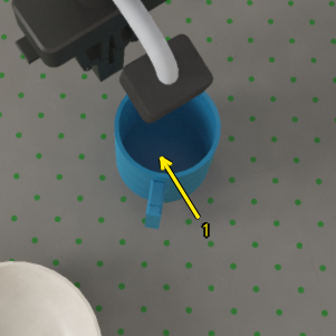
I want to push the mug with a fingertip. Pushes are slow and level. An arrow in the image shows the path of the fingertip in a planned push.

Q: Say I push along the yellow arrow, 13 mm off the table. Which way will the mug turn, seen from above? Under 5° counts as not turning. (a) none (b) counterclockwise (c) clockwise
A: a
